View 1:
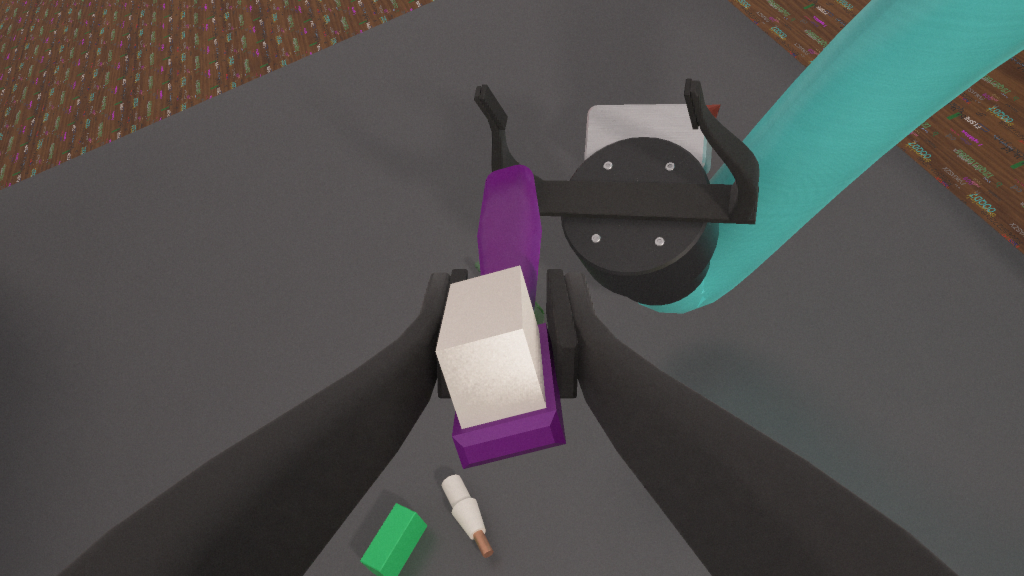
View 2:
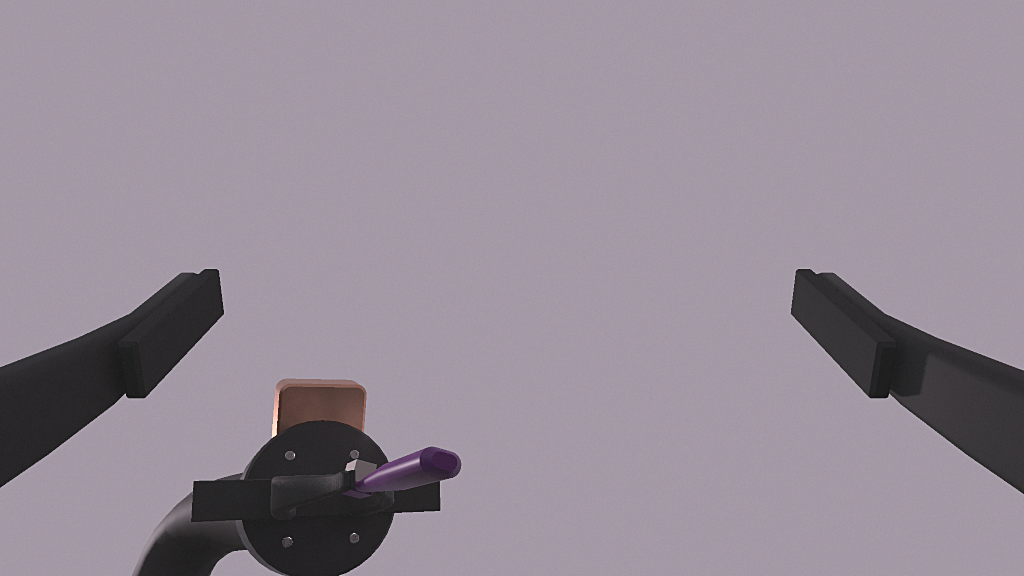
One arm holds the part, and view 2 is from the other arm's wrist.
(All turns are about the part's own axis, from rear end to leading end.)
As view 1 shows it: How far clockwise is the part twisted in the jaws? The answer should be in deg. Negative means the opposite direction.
-15.8
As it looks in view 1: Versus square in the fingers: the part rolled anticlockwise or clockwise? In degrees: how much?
anticlockwise, 15.8°
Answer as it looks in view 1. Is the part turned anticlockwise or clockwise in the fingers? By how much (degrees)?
anticlockwise, 15.8°
